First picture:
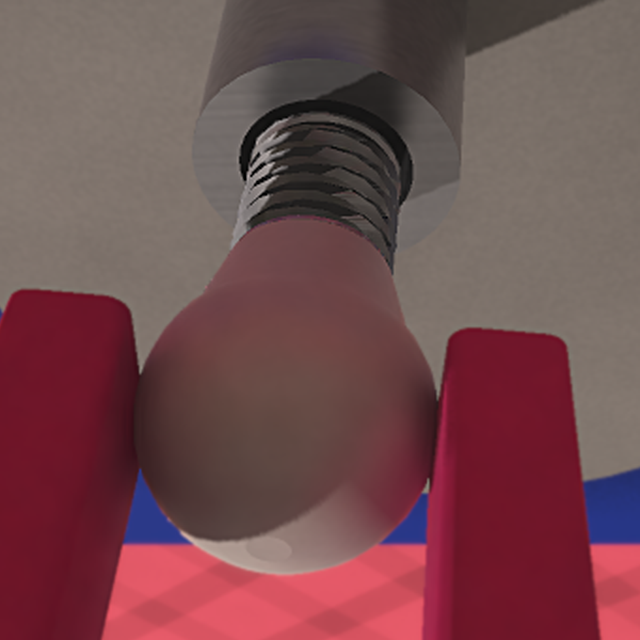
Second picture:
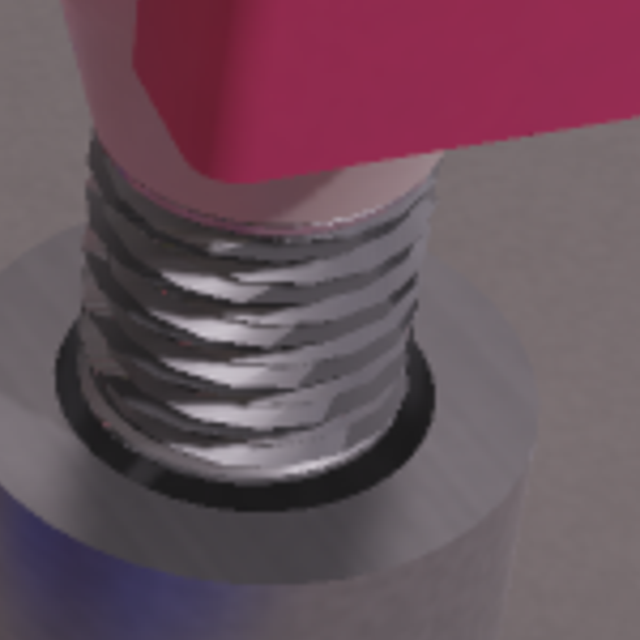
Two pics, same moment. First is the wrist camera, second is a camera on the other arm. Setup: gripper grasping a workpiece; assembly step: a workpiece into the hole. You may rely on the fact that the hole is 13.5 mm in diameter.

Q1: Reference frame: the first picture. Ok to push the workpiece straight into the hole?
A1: Yes. It's lined up and straight, so guide it straight in.

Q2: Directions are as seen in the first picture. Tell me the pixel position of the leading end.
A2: (326, 169)

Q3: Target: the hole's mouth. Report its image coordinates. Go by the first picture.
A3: (326, 169)

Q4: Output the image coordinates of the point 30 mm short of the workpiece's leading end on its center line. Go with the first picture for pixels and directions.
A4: (278, 487)

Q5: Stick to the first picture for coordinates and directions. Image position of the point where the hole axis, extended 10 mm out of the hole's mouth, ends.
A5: (313, 261)

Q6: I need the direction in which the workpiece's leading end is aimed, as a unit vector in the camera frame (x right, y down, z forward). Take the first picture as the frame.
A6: [0.06, -0.77, 0.63]

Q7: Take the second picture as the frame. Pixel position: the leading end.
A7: (238, 379)

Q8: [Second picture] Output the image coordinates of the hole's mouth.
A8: (244, 383)

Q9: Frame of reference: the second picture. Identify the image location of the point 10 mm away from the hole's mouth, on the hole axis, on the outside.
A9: (271, 159)

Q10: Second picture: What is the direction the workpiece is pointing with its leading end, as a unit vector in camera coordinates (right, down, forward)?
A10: [0.00, 0.69, 0.73]

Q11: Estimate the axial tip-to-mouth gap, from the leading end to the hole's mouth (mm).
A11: 0.2 mm

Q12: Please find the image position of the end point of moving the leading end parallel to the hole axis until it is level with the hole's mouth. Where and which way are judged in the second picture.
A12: (238, 384)

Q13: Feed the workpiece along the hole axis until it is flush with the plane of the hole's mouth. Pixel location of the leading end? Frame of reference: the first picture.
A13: (326, 167)

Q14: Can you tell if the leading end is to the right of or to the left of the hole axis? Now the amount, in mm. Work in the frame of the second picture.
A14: Left, 0.2 mm
